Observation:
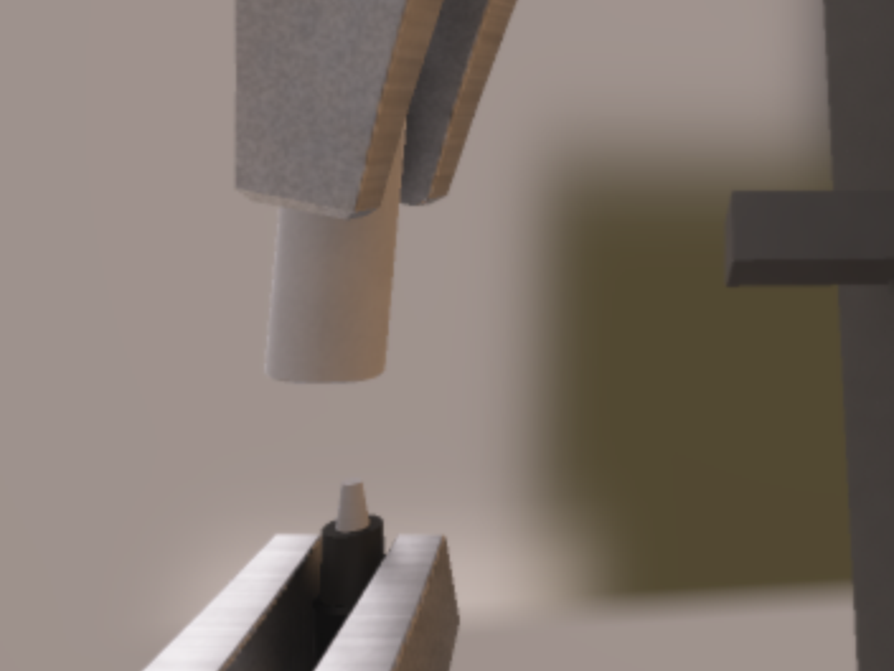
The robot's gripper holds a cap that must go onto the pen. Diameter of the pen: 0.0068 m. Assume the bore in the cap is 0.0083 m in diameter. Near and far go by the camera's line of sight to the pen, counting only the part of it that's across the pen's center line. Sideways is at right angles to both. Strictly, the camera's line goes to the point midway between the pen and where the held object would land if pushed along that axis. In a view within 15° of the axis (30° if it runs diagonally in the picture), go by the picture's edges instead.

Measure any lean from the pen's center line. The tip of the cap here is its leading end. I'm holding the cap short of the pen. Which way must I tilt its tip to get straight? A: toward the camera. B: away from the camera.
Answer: B
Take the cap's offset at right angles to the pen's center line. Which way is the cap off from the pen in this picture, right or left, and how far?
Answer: Left, 2 mm
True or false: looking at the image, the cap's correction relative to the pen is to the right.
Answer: True
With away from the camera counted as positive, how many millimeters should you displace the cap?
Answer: -2 mm
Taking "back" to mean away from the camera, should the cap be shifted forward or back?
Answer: forward
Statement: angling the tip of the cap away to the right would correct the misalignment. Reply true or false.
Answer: true
